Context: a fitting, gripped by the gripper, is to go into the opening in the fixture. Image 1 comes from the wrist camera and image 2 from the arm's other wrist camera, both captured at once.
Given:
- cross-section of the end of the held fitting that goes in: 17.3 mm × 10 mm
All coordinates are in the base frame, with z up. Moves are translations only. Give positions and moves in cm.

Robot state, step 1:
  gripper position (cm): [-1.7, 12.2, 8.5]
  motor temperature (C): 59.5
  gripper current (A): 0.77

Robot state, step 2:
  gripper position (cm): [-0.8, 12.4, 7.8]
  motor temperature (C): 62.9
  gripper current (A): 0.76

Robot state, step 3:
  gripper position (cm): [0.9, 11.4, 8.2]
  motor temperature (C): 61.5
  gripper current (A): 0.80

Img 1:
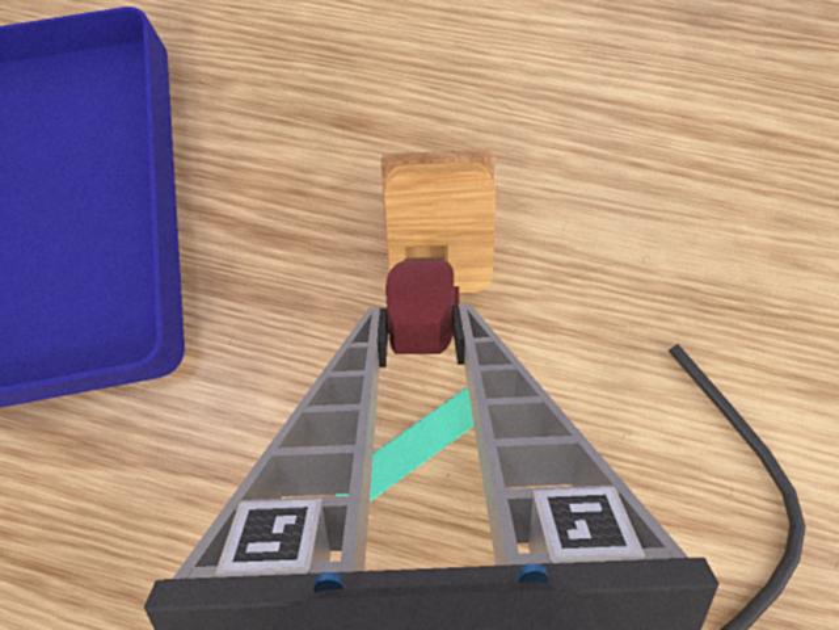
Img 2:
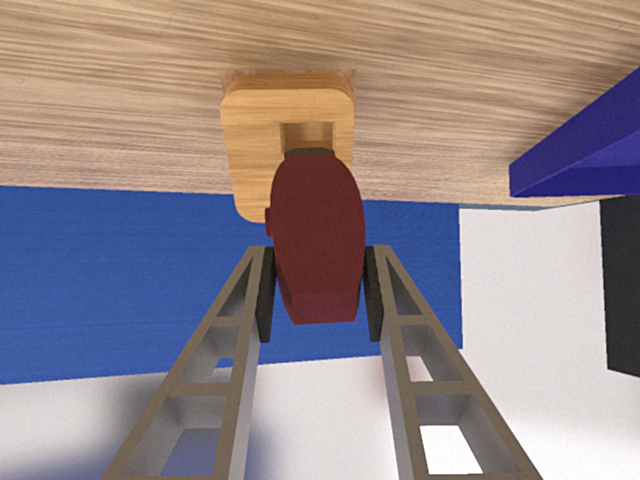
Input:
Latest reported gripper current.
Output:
0.80 A

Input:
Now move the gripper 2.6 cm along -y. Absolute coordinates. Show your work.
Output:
Now at [0.9, 11.4, 8.2]
Move by [0.0, -2.6, 0.0]
x: 0.9 + 0.0 = 0.9
y: 11.4 - 2.6 = 8.8
z: 8.2 + 0.0 = 8.2
So: [0.9, 8.8, 8.2]
